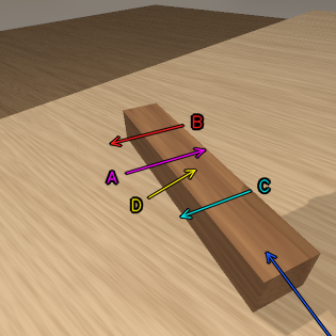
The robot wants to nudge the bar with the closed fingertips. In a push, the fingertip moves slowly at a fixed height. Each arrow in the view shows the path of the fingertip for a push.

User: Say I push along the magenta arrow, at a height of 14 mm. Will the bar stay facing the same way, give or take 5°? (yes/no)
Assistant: no
